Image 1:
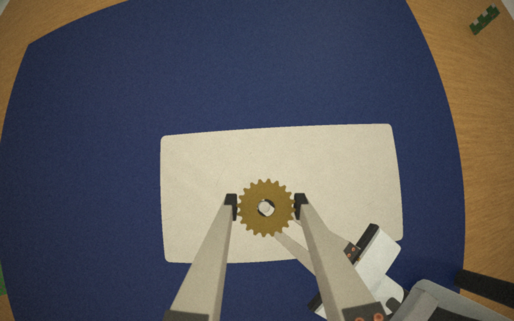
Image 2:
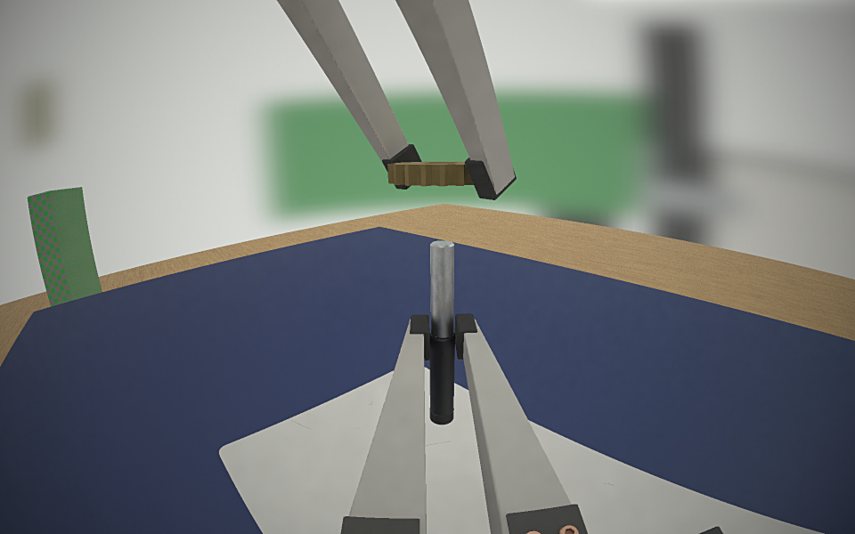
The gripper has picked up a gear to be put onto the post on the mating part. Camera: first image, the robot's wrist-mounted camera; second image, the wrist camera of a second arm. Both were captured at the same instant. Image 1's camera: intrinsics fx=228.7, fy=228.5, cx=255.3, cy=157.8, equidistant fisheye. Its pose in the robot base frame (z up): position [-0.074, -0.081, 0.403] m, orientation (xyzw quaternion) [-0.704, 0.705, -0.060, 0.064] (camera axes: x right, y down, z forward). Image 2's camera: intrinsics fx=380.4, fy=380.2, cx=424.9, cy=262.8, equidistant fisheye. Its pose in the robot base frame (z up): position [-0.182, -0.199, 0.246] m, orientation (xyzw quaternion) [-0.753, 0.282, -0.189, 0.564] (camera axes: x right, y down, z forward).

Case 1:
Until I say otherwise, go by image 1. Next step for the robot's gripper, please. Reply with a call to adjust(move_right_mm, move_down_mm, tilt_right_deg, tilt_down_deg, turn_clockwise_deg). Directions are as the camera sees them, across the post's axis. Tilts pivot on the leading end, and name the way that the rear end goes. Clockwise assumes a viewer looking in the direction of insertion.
adjust(0.0, 0.0, 0, 0, 0)
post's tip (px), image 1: (264, 207)
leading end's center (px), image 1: (265, 207)
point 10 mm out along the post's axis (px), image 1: (264, 207)
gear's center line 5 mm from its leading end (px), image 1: (266, 207)
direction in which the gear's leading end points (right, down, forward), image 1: [0.00, 0.19, 0.98]
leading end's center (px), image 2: (441, 181)
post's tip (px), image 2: (442, 243)
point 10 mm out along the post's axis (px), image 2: (442, 219)
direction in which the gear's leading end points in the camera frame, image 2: [0.02, 0.96, 0.29]
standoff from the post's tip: 25 mm
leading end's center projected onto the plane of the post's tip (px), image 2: (442, 243)
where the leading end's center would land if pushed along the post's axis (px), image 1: (264, 207)
